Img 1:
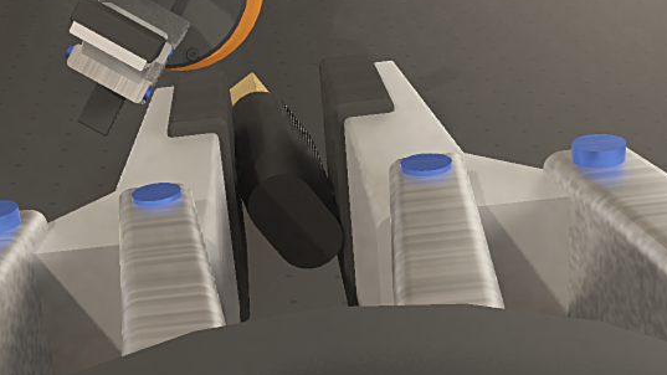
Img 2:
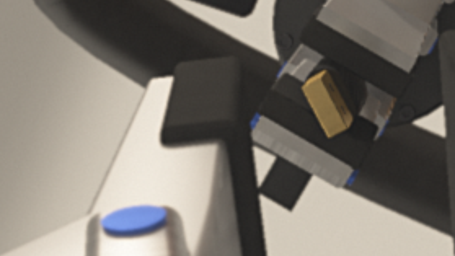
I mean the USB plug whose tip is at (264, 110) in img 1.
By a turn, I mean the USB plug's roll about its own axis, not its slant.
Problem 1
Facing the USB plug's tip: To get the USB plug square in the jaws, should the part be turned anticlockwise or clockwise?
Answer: Anticlockwise

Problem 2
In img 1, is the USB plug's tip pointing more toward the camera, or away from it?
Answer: Away

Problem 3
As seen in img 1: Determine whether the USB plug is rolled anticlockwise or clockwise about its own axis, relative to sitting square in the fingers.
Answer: Anticlockwise

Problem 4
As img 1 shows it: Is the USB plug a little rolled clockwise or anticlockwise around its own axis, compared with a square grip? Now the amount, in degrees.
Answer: Anticlockwise, 32°

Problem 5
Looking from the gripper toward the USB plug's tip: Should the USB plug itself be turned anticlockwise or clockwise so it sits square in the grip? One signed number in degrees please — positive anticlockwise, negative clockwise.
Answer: -32
